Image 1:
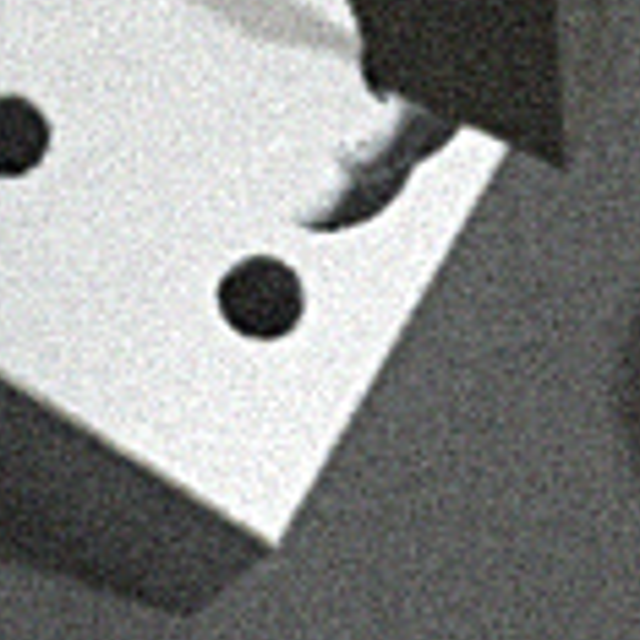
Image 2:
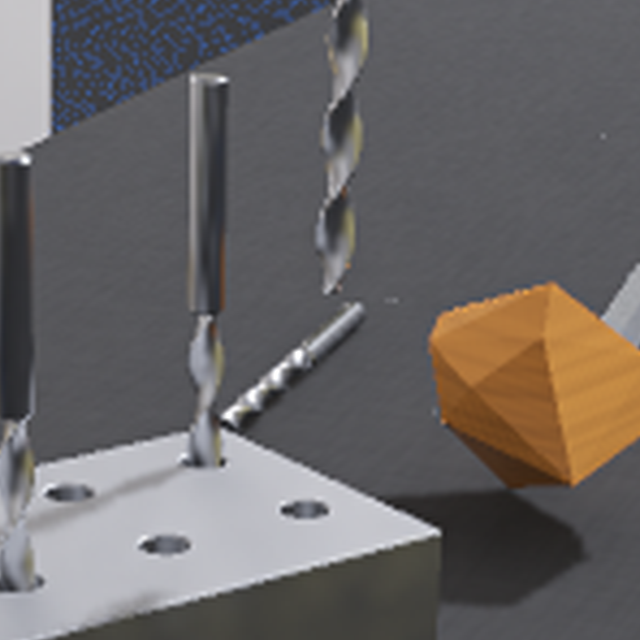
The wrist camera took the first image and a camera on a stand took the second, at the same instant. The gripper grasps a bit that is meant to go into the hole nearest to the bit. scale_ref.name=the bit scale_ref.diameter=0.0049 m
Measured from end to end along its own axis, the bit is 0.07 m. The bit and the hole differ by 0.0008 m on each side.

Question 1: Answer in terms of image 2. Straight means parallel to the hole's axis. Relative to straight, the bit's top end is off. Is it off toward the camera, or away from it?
toward

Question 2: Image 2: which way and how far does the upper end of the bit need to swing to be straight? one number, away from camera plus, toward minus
+2°

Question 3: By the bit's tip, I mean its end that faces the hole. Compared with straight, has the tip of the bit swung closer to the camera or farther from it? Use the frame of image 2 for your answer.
farther

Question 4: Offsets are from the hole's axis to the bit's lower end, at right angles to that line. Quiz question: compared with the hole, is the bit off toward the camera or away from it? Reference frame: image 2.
Toward it

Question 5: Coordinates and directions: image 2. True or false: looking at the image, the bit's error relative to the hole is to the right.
True

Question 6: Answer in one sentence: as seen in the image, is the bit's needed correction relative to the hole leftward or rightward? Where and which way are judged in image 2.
Its needed correction is leftward.

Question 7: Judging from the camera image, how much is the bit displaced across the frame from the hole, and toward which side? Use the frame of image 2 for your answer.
3 mm toward the right

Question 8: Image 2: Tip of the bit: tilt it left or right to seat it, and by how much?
Right by 2°
